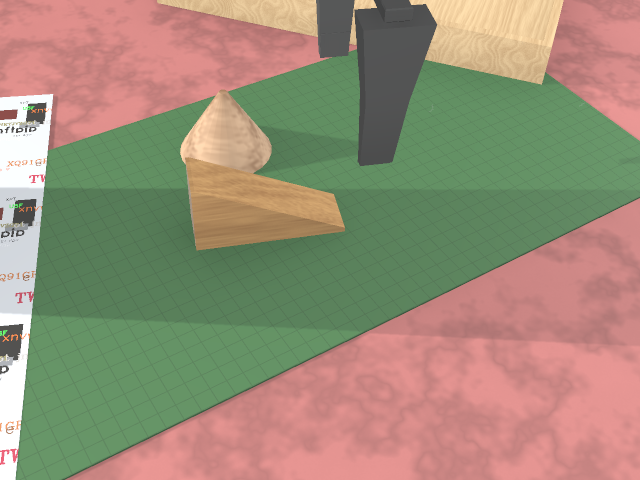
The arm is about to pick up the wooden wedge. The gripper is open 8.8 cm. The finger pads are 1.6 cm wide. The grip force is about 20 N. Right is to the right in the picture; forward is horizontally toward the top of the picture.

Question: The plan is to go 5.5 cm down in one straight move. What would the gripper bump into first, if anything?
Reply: Nothing
